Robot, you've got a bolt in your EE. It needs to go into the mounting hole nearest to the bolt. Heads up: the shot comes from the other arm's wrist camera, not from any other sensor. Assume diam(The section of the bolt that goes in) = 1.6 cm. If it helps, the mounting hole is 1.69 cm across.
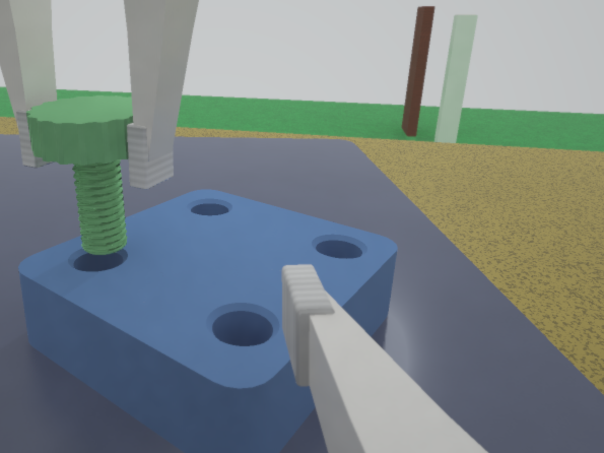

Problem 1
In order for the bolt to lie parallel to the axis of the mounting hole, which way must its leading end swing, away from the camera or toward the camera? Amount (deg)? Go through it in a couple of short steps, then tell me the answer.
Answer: If it were straight, the bolt would be seen about 65° from end-on
It's seen about 62° from end-on
Its tail end leans 65 - 62 = 3° toward the camera, so its leading end points away from the camera
Answer: Toward, 3 degrees
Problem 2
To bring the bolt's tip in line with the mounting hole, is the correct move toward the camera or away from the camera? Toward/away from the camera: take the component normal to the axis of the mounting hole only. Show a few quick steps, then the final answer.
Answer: Leading end at (105, 244), mounting hole at (98, 257)
Gap along the axis ≈ 3.1 mm
Pushed straight in, it lands at (105, 252)
Its miss has a component of 4.1 px away from the camera
Scale that way ≈ 1.28 px/mm
Offset = 4.1 / 1.28 = 3.2 mm
Answer: Toward
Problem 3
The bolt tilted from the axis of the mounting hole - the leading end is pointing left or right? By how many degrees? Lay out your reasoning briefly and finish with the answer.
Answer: Leading end at (105, 244)
30 mm back along its center line: (96, 164)
If it were straight, that would be at (99, 162)
The difference has a component of 2.5 px left
At about 3.11 px/mm, that's 2.5 / 3.11 = 0.8 mm
Its tail end leans asin(0.8 / 30) = 2° that way, so its leading end points right
Answer: Right, 2 degrees
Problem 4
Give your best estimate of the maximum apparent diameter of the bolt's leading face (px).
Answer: 42 px
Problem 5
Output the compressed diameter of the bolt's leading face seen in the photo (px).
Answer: 19 px
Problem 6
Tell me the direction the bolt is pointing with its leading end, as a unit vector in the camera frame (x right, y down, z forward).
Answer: [0.00, 0.93, 0.38]
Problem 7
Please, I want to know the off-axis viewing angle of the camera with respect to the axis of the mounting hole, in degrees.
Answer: 63 degrees
